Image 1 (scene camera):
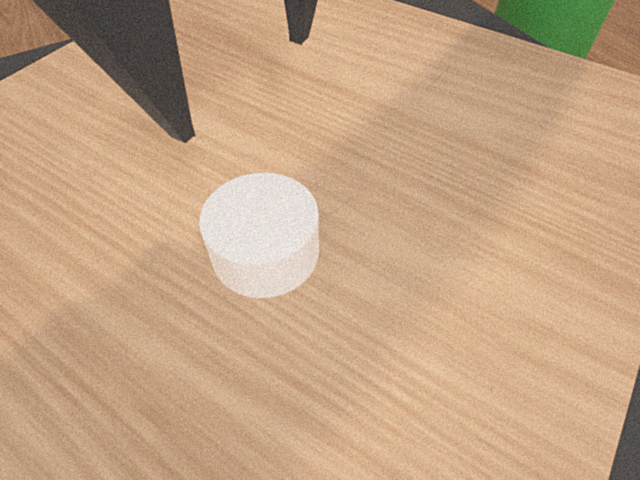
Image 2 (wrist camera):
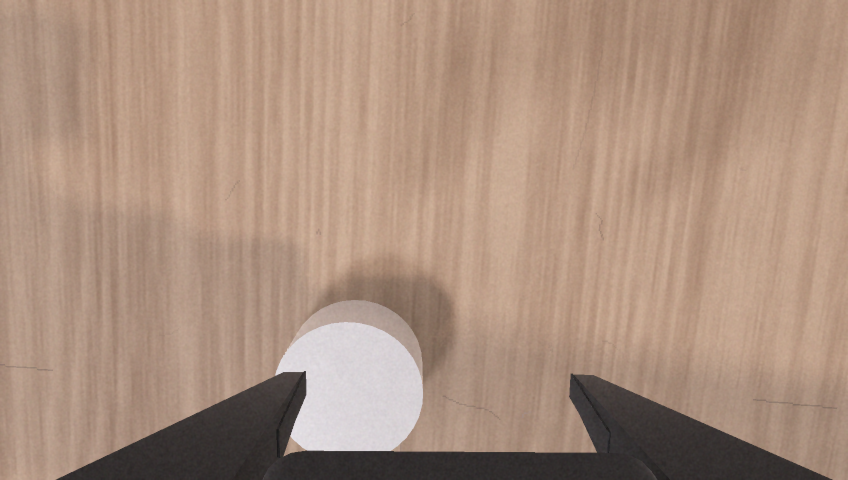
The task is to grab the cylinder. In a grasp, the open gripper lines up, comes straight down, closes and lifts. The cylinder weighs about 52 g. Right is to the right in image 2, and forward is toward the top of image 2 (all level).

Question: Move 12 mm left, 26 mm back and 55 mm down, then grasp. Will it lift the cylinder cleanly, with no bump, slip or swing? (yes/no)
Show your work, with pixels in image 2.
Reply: Open fingertips: [303, 388] and [497, 390]
Their height above the table: 14 mm
Way in: a finger hits the cylinder at [294, 395].
Answer: no
